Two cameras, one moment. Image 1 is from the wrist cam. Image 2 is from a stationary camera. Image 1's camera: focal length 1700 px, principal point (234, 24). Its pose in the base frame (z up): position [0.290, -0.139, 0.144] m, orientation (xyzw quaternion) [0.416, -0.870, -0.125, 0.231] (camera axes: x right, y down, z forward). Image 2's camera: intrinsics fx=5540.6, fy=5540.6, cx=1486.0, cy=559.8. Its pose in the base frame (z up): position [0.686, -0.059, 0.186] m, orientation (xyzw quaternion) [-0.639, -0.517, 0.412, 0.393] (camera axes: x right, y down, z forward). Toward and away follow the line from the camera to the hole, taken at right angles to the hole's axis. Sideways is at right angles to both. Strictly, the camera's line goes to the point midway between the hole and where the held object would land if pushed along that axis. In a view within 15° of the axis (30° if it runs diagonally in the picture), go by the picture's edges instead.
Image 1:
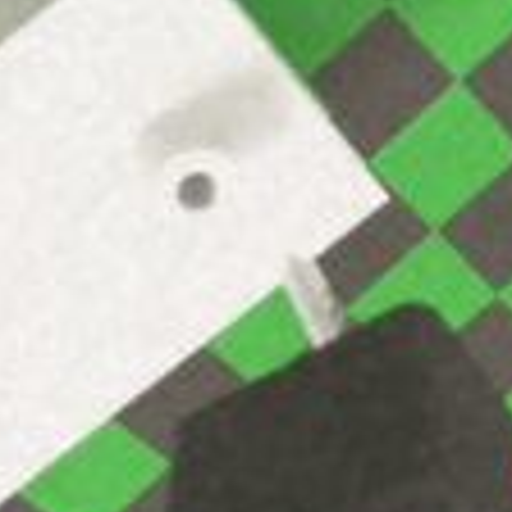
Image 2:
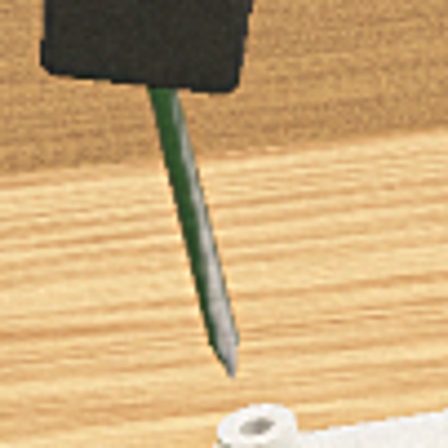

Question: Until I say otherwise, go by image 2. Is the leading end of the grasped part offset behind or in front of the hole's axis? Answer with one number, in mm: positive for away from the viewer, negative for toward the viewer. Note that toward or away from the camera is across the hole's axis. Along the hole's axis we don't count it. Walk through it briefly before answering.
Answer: Image 2: leading end at (233, 379), hole at (255, 425)
Image 1: leading end at (290, 254), hole at (198, 192)
Let g be the gap along the axis, d the offset away from image 2's camera, and s the offset to the right in image 2
s ≈ -0.9 mm
In image 2 it looks 4.4 mm out along the axis: 0.87 g + 0.49 d = 4.4
In image 1 it looks 6.9 mm out along the axis: 0.38 g + 0.84 d + 0.39 s = 6.9
Solving: g = 0.3 mm, d = 8.5 mm
So: +8.5
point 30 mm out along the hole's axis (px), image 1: (279, 379)
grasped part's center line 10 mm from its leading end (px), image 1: (319, 311)
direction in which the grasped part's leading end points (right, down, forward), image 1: [-0.17, -0.26, 0.95]
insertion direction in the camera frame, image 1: [-0.17, -0.26, 0.95]
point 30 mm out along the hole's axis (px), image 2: (179, 121)
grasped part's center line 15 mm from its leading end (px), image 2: (197, 230)
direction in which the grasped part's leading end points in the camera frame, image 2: [0.08, 0.84, 0.54]
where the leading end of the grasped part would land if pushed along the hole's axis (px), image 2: (233, 380)
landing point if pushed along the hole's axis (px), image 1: (289, 253)
